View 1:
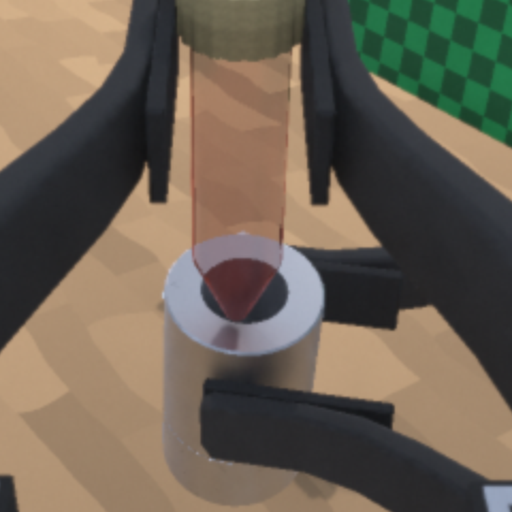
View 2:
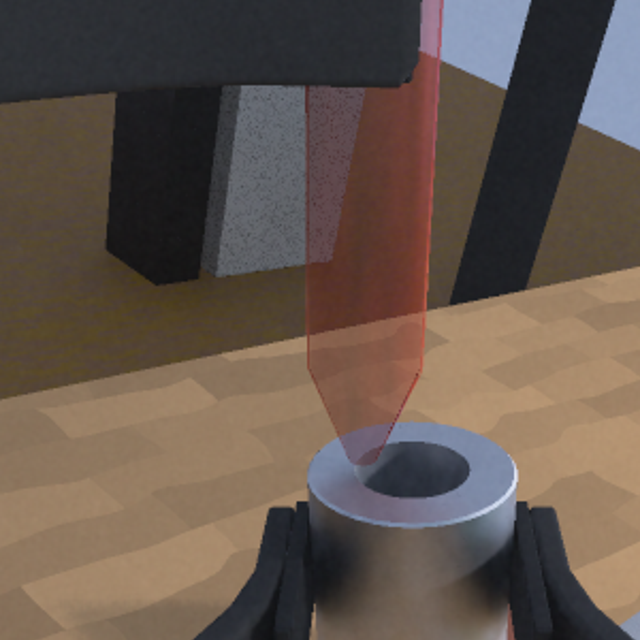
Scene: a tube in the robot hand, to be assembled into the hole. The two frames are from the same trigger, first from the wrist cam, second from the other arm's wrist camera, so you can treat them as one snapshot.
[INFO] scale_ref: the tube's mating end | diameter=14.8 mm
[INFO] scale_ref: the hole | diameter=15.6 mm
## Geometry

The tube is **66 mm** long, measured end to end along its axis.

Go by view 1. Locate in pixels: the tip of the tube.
x=236, y=313
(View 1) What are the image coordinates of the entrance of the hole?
x=244, y=289
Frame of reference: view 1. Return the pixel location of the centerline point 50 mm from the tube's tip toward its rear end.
x=240, y=66
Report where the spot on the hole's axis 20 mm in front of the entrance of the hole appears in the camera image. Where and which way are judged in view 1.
x=250, y=205
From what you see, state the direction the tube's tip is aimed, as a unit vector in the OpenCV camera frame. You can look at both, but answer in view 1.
[-0.01, 0.84, 0.54]
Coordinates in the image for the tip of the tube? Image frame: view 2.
x=362, y=459
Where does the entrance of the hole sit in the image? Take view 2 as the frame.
x=412, y=468
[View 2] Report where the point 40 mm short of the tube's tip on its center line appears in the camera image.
x=370, y=144
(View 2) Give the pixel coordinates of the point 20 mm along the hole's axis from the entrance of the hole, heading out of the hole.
x=412, y=327
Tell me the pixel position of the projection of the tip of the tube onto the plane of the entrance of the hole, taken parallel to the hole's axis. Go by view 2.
x=362, y=467
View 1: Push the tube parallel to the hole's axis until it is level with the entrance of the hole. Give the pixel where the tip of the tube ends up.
x=236, y=317
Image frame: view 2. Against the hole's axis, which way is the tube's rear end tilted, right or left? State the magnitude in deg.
Right, 2.6 degrees
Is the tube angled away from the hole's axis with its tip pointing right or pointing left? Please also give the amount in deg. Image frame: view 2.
Left, 2.6 degrees
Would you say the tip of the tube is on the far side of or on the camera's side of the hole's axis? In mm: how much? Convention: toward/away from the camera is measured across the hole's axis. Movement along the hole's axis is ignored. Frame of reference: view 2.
Far side, 1 mm
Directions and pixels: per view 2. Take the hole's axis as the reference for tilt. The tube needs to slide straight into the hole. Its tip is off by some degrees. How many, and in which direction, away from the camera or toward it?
2.4 degrees, toward the camera.
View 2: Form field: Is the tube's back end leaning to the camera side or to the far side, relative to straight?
The back end leans 2.4° to the far side.
